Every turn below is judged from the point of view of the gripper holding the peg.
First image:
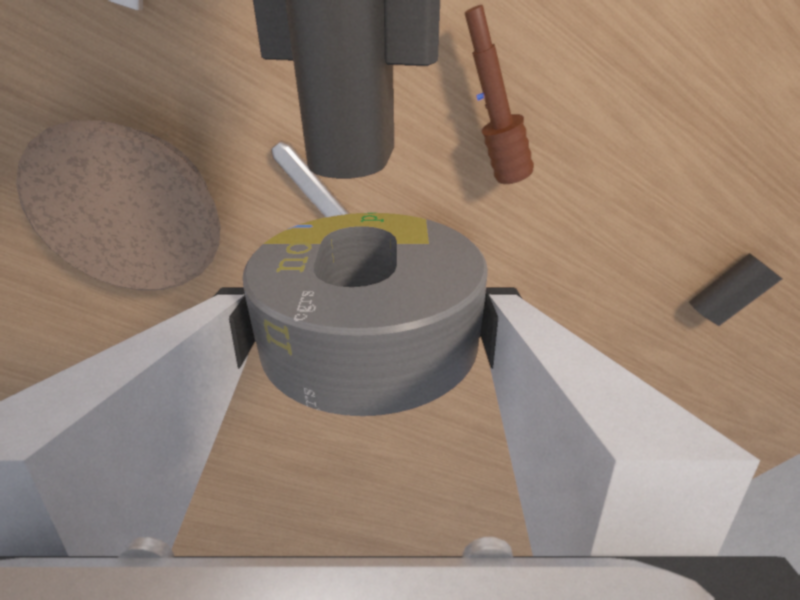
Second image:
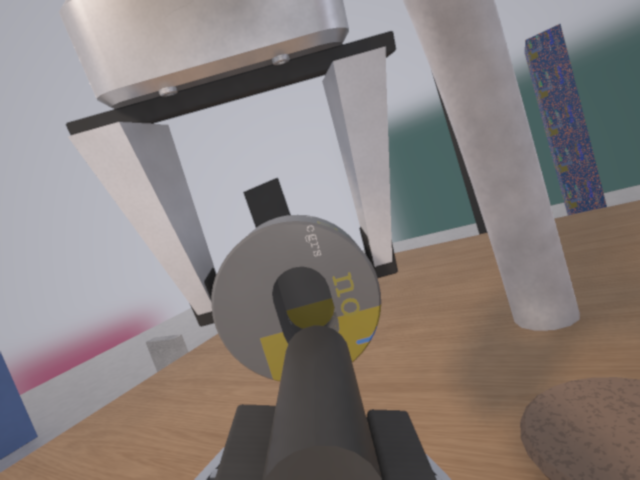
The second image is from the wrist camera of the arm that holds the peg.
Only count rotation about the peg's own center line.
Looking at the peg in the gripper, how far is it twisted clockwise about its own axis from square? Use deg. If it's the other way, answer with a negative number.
-11
